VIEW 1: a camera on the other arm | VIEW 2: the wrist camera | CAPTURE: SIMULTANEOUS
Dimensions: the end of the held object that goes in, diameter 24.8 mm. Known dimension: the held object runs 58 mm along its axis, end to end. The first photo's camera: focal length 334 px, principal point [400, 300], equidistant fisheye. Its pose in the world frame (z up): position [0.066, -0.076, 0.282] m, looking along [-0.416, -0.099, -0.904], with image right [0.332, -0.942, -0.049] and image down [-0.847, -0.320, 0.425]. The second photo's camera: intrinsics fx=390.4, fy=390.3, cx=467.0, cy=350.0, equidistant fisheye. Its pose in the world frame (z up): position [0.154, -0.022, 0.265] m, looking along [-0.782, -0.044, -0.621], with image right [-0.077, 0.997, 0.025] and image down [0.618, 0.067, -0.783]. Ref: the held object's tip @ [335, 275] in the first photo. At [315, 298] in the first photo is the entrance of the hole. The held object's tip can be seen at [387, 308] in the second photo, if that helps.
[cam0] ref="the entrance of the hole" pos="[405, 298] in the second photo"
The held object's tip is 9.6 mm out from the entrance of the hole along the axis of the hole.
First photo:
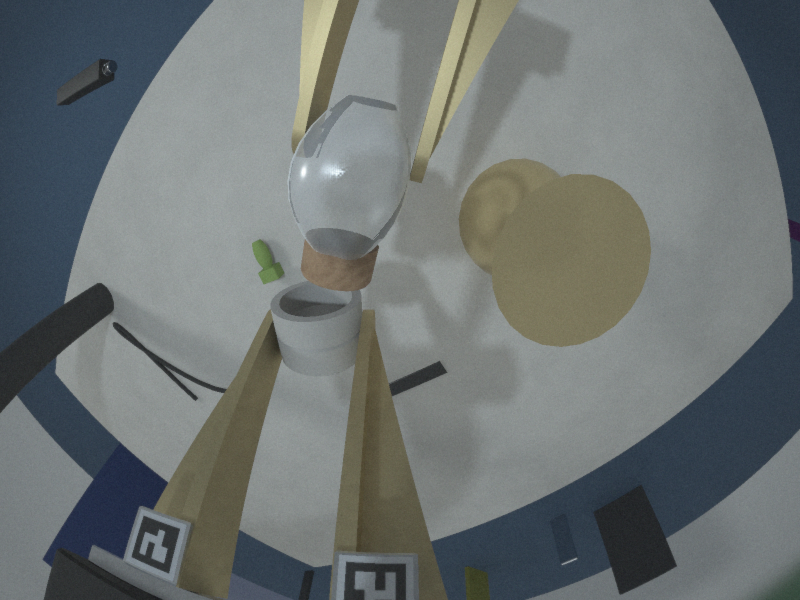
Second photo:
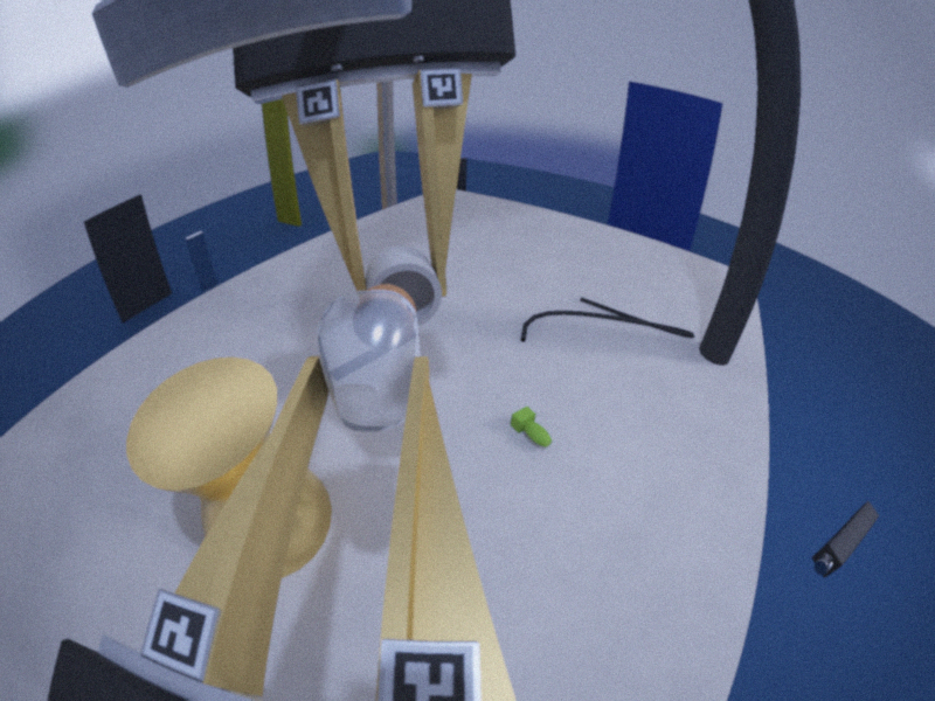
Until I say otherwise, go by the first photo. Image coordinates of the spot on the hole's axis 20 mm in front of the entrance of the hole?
[309, 245]

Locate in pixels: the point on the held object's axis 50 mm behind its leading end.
[367, 128]

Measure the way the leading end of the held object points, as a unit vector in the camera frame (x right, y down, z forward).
[-0.24, 0.87, 0.43]

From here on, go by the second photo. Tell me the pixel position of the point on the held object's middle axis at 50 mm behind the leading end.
[365, 390]

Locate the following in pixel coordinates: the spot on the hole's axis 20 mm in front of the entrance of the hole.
[411, 320]

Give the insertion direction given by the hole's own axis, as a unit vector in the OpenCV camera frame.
[-0.27, -0.57, 0.78]

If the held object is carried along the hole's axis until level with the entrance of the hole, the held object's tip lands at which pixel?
[385, 298]

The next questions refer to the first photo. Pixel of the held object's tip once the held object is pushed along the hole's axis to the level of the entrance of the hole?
[338, 300]

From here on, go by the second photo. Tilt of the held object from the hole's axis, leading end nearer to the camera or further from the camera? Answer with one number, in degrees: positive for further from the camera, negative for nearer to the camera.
0

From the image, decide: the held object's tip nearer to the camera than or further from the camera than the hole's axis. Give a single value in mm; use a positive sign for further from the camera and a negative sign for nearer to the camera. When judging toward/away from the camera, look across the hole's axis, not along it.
-2.4

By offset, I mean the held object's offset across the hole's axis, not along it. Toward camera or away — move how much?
2.4 mm away from the camera.

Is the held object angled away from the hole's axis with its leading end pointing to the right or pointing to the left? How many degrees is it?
Right, 15 deg

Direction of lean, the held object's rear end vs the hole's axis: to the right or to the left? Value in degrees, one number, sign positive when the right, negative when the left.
-15

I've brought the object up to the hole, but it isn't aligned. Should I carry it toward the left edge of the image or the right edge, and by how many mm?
The right edge, 8.7 mm

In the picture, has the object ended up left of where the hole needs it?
Yes
